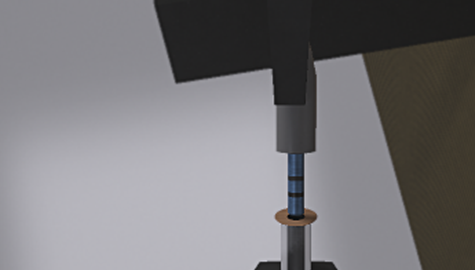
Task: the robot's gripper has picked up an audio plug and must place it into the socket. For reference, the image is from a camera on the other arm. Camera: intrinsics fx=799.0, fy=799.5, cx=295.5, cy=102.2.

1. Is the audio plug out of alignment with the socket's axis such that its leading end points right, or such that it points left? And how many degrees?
0 deg

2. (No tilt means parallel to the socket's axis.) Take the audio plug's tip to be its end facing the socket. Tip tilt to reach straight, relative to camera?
13° away from the camera.

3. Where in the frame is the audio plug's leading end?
(296, 215)

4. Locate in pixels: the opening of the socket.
(295, 216)

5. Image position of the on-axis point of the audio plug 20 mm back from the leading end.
(296, 122)

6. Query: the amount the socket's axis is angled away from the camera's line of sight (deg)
64 deg

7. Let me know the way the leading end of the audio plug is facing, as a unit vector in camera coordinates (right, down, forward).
[0.00, 1.00, 0.08]

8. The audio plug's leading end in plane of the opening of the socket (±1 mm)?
yes

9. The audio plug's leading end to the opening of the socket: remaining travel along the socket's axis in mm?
0.4 mm

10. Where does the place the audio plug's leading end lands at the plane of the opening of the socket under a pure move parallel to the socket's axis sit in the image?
(296, 216)
